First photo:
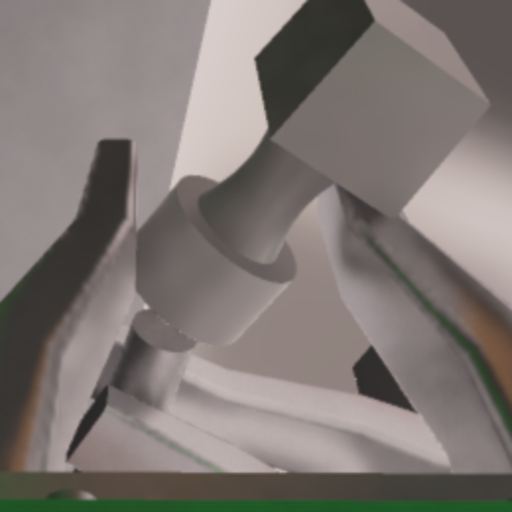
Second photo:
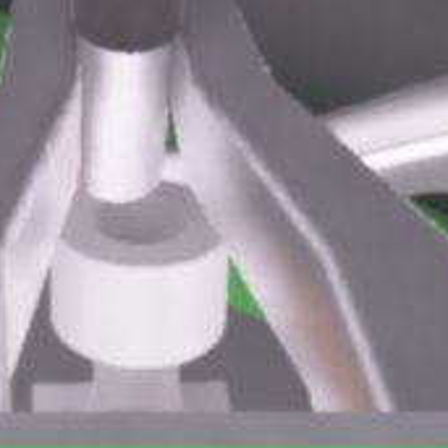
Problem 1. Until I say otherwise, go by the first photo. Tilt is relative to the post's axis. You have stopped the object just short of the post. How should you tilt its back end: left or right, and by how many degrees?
Left, 17.7°
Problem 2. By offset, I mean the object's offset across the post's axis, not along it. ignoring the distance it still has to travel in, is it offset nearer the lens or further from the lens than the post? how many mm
nearer the lens, 3.2 mm
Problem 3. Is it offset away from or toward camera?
Toward
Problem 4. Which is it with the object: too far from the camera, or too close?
Too close to the camera, 3.2 mm.
